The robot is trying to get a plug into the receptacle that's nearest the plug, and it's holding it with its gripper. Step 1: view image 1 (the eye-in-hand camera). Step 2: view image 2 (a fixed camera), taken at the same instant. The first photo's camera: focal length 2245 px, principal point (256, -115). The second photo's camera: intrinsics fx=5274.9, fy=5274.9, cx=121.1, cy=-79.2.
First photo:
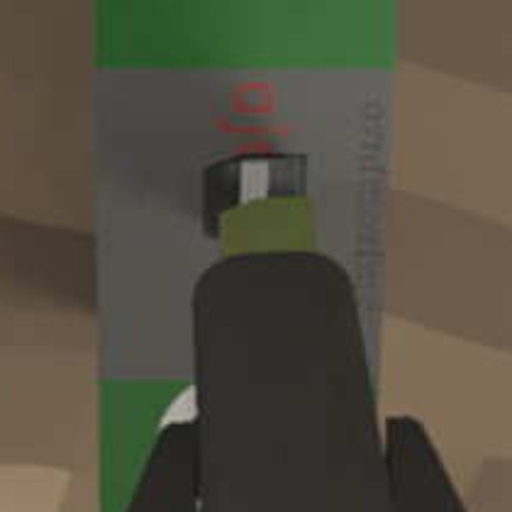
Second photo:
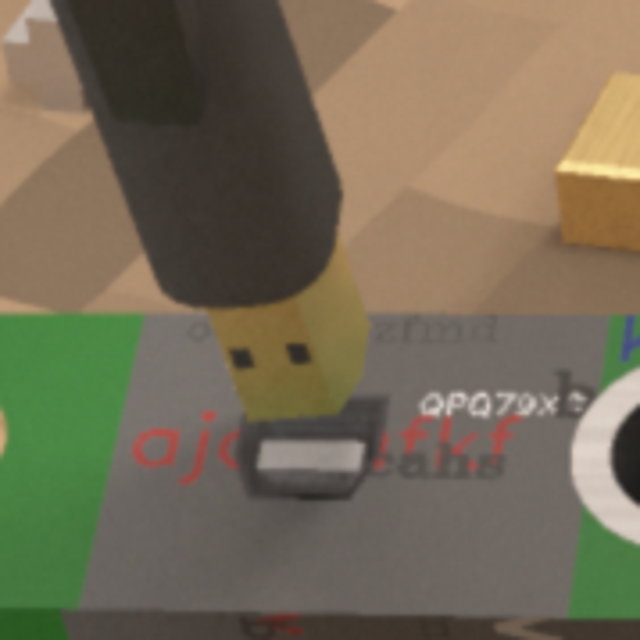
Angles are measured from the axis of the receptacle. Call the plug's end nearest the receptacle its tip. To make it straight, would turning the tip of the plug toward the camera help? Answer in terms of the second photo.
No

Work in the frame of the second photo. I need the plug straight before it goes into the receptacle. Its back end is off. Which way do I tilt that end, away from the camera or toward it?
Toward the camera.

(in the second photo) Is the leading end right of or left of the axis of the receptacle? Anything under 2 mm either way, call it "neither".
neither

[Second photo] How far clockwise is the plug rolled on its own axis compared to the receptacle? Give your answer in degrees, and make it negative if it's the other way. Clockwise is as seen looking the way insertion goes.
-2.2

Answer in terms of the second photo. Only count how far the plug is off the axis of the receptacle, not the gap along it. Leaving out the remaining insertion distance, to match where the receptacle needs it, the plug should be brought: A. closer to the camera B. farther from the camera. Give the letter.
A

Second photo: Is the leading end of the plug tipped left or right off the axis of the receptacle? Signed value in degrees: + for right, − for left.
4.5

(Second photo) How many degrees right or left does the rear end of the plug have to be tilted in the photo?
4.5° right.
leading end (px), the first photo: (265, 242)
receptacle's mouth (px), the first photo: (254, 201)
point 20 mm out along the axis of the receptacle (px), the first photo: (260, 341)
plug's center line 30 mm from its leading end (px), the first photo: (288, 444)
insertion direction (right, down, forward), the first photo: [-0.02, -0.39, 0.92]
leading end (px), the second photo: (300, 376)
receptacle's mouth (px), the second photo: (308, 446)
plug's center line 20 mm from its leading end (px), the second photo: (216, 143)
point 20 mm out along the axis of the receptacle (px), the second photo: (254, 223)
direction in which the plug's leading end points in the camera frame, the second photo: [0.27, 0.73, 0.63]
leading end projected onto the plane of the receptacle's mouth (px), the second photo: (315, 437)
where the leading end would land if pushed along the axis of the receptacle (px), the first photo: (263, 205)
